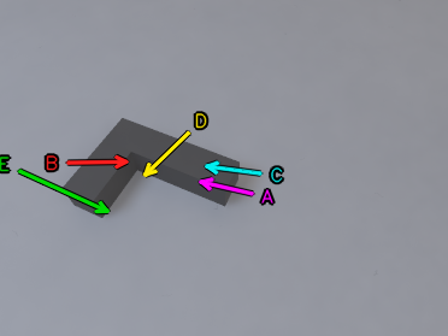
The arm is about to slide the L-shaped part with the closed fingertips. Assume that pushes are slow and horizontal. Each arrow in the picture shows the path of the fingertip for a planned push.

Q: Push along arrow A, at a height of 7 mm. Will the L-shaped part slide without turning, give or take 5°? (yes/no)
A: yes
